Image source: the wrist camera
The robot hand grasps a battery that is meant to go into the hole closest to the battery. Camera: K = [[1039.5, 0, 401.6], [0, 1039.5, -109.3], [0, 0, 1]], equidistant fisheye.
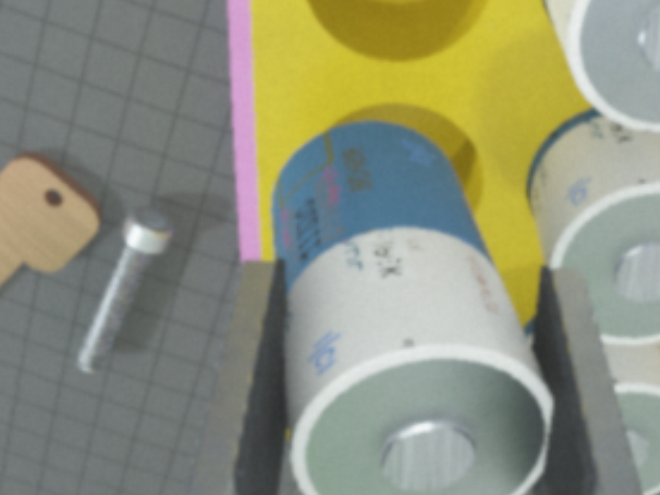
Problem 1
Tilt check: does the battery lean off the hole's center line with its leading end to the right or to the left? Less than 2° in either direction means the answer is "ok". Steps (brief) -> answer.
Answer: Leading end at (365, 204)
50 mm back along its center line: (427, 451)
If it were straight, that would be at (349, 459)
The difference has a component of 78.0 px to the right
At about 10.51 px/mm, that's 78.0 / 10.51 = 7.4 mm
Its back end leans asin(7.4 / 50) = 9° that way, so its leading end points to the left
=> Left

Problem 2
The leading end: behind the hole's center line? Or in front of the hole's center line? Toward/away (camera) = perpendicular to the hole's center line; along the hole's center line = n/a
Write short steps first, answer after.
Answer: Leading end at (365, 204), hole at (394, 183)
Gap along the axis ≈ 13.5 mm
Pushed straight in, it lands at (368, 159)
Its miss has a component of 22.6 px toward the viewer
Scale that way ≈ 5.83 px/mm
Offset = 22.6 / 5.83 = 3.9 mm
=> In front

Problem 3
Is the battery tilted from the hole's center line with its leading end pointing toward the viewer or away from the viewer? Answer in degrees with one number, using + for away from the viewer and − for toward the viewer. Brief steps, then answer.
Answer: If it were straight, the battery would be seen about 30° from end-on
It's seen about 30° from end-on
Its back end leans 30 - 30 = 0°
=> 0

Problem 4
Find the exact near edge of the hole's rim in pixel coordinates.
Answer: (398, 103)

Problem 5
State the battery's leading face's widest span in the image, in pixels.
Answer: 189 px

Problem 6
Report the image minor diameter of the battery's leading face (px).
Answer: 161 px
